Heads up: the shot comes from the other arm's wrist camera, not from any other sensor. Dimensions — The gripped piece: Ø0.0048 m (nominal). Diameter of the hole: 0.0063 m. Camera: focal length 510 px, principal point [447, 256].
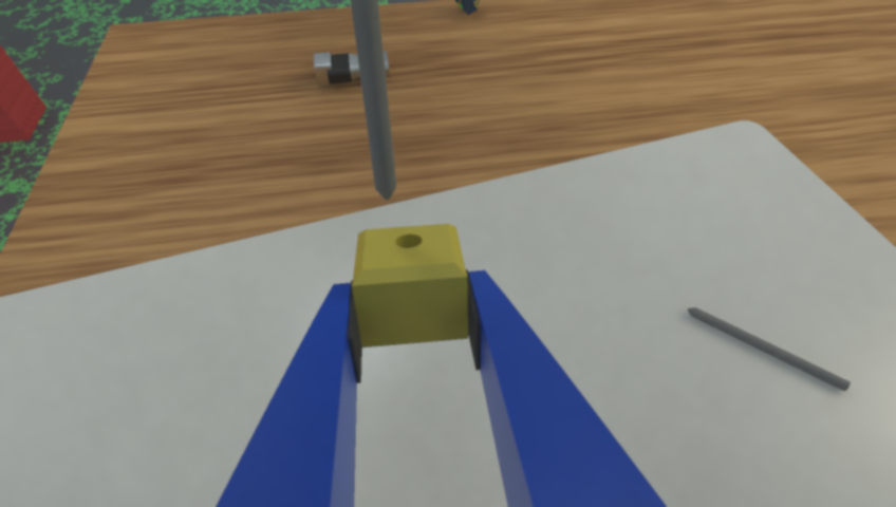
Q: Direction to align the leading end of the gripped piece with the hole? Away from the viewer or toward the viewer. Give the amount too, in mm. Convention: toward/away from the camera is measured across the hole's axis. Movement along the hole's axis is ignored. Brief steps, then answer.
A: Leading end at [387, 198], hole at [408, 240]
Gap along the axis ≈ 10.2 mm
Pushed straight in, it lands at [391, 238]
Its miss has a component of 4.2 px away from the viewer
Scale that way ≈ 2.2 px/mm
Offset = 4.2 / 2.2 = 1.9 mm
So: 1.9 mm toward
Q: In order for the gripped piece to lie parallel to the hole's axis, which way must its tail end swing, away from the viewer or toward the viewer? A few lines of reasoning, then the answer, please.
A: Leading end at [387, 198]
30 mm back along its center line: [370, 57]
If it were straight, that would be at [371, 55]
The difference has a component of 2.1 px toward the viewer
At about 1.08 px/mm, that's 2.1 / 1.08 = 1.9 mm
Its tail end leans asin(1.9 / 30) = 4° that way, so its leading end points away from the viewer
So: away
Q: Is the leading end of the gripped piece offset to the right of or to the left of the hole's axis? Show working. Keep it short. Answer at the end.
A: Leading end at [387, 198], hole at [408, 240]
Gap along the axis ≈ 10.2 mm
Pushed straight in, it lands at [391, 238]
Its miss has a component of 17.0 px to the left
Scale that way ≈ 4.36 px/mm
Offset = 17.0 / 4.36 = 3.9 mm
So: left
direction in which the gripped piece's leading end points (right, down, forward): [0.03, 0.81, 0.59]
